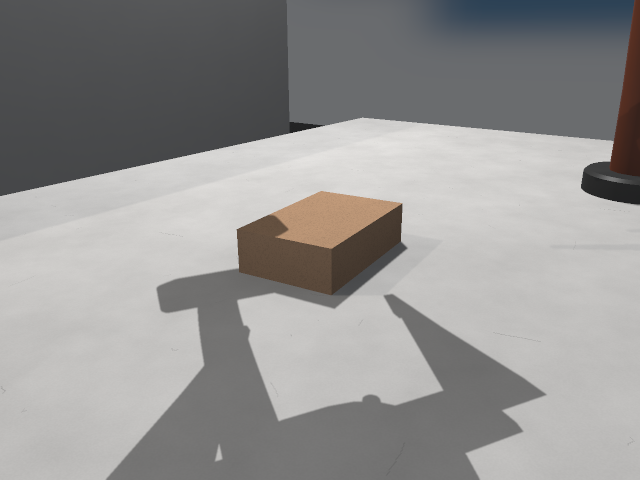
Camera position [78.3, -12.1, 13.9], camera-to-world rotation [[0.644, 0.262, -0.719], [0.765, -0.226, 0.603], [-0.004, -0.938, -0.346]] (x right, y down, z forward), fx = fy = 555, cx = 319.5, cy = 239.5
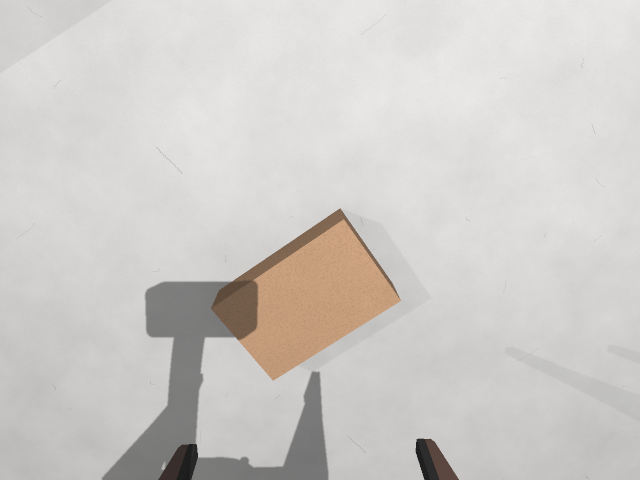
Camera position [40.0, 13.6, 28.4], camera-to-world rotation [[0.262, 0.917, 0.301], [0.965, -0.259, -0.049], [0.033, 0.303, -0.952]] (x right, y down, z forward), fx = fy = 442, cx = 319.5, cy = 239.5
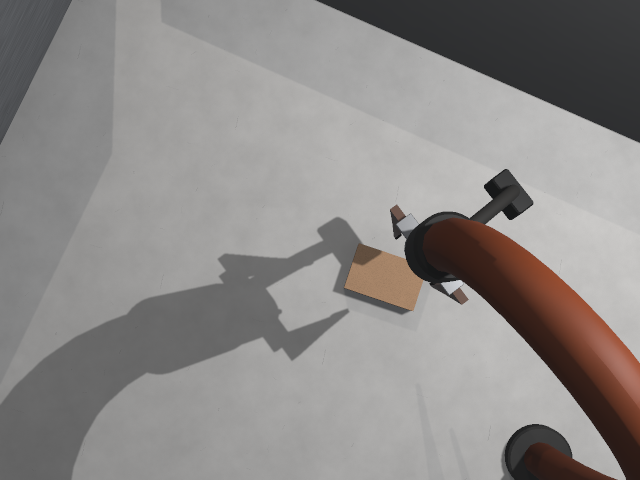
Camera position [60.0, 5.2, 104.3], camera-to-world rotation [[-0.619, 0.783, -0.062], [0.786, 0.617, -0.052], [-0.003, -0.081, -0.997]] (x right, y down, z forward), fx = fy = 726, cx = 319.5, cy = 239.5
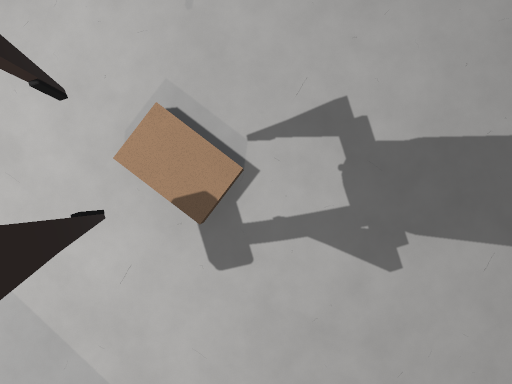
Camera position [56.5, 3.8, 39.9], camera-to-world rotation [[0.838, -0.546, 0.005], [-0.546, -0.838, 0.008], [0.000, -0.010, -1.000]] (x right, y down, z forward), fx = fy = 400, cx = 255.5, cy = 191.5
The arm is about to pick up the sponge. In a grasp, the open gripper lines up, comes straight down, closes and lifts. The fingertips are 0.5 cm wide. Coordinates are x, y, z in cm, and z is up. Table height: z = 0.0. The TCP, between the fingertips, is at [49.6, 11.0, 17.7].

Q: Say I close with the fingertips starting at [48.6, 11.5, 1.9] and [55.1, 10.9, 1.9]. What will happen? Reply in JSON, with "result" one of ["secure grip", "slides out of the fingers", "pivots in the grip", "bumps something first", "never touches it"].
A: {"result": "bumps something first"}
